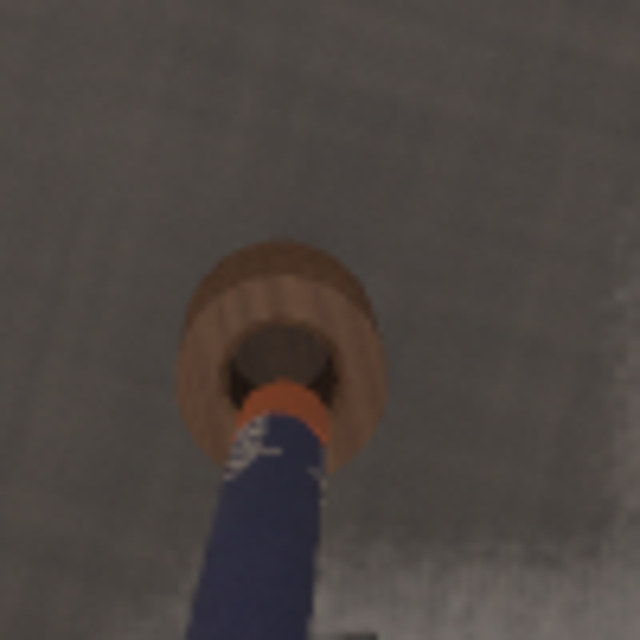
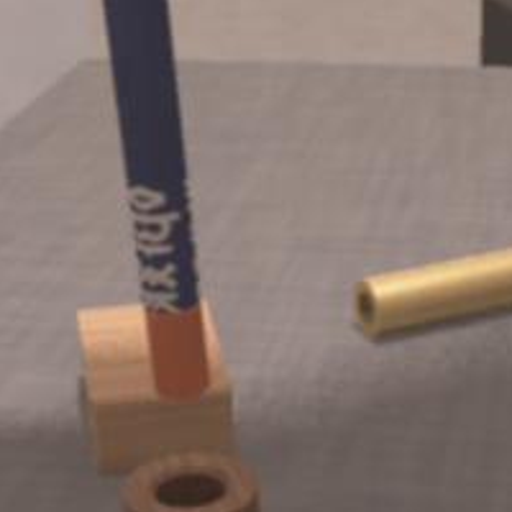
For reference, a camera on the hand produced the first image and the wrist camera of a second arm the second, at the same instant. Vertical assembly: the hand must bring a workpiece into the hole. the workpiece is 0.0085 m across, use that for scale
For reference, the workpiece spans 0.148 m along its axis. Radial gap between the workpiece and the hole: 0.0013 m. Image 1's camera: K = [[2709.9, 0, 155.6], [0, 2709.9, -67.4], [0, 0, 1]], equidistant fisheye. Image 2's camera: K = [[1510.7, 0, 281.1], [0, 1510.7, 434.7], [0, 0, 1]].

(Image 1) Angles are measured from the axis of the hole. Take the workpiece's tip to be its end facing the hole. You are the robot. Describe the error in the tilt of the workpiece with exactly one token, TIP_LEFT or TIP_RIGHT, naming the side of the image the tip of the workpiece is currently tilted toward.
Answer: TIP_RIGHT

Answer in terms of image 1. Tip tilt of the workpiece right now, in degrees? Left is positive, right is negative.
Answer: -2.5°

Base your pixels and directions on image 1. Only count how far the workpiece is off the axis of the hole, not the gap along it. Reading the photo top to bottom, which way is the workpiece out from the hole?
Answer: Toward the bottom

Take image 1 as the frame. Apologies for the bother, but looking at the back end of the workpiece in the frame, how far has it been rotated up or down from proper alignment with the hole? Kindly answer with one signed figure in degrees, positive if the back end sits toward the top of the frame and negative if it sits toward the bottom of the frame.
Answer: -1.6°

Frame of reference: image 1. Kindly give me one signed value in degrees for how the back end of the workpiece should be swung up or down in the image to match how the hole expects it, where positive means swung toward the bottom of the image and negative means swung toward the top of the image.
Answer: -1.6°
